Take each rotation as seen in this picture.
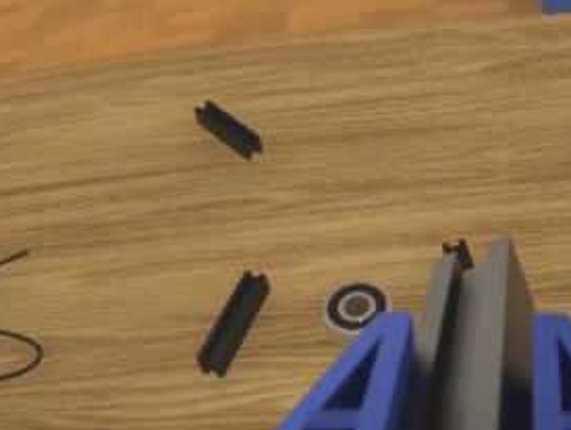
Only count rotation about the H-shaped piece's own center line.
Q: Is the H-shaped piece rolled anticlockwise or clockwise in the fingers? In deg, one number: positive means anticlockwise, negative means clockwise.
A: 19
